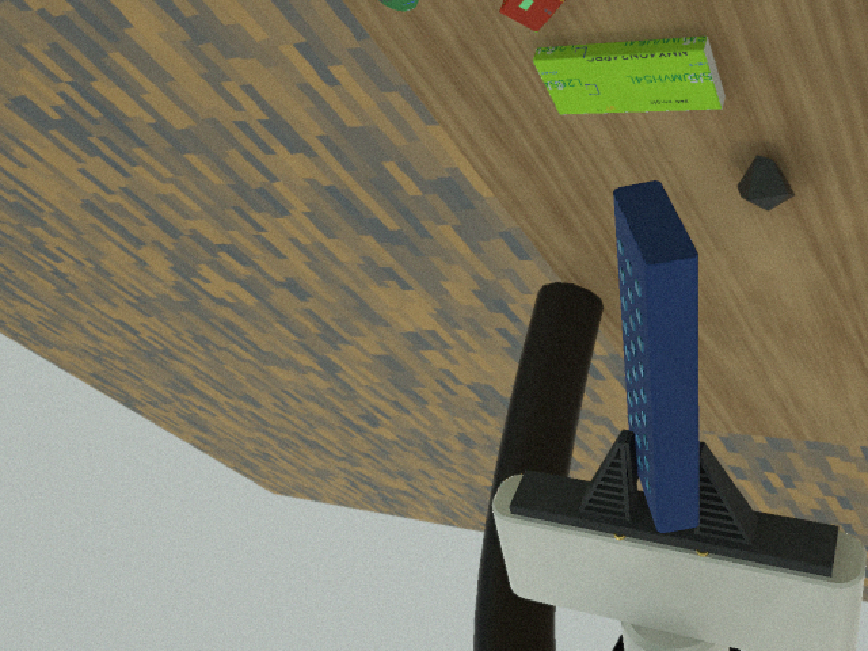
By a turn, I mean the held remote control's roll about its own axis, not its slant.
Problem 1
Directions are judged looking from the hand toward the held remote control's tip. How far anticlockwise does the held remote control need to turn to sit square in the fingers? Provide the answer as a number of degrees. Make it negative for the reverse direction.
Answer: 28

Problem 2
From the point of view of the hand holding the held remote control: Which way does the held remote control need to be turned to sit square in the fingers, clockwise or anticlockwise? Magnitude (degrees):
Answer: 28 degrees anticlockwise

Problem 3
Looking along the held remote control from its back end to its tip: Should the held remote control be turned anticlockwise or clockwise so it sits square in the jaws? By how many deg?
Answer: 28 degrees anticlockwise
